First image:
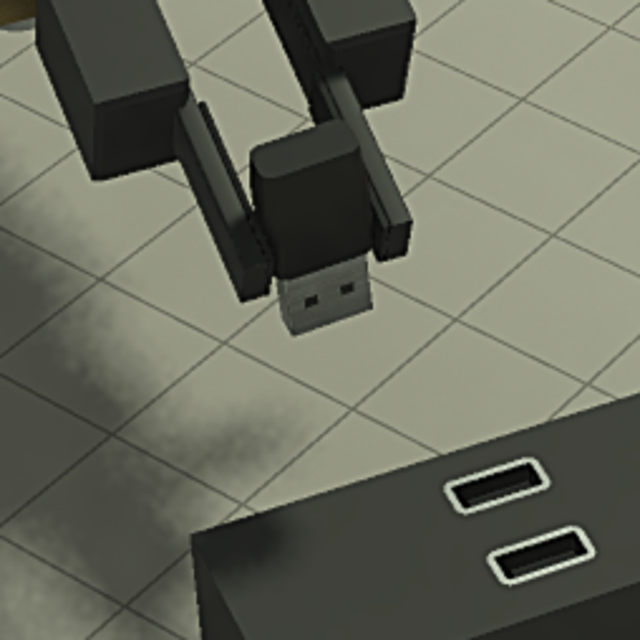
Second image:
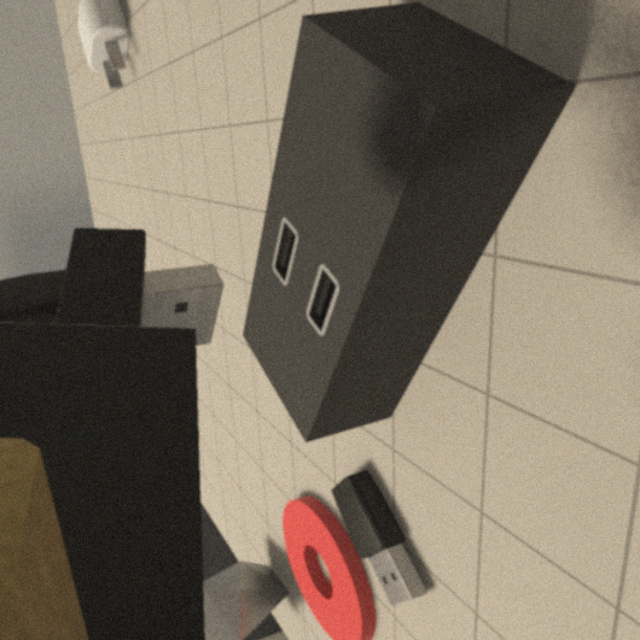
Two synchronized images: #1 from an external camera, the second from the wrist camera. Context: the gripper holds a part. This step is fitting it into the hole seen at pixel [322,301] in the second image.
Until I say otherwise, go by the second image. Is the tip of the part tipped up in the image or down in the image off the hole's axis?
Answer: down

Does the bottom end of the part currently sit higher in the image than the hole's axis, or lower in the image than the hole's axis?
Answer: higher

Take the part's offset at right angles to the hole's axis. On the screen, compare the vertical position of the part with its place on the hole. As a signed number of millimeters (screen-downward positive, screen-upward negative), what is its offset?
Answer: -3.5 mm

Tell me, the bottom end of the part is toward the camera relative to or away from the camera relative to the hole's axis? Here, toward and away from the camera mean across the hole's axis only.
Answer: toward

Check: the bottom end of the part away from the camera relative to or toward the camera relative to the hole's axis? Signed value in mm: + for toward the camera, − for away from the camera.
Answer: +22.8
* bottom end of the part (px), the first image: [327, 314]
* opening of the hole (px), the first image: [497, 485]
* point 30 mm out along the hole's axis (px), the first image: [493, 327]
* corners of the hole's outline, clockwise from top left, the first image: [449, 487], [530, 461], [544, 484], [463, 510]
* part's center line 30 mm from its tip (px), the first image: [304, 153]
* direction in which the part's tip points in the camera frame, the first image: [0.00, 0.70, 0.72]
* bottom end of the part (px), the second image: [212, 305]
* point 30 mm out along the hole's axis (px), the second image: [175, 335]
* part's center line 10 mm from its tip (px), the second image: [144, 314]
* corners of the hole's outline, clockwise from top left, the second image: [322, 268], [337, 285], [321, 332], [308, 314]
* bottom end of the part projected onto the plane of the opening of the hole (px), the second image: [391, 264]
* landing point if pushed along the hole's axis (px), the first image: [337, 471]

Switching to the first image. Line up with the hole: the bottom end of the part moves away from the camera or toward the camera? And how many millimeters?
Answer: toward, 4.7 mm

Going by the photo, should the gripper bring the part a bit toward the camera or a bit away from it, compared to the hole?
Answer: A bit toward the camera, 4.7 mm.
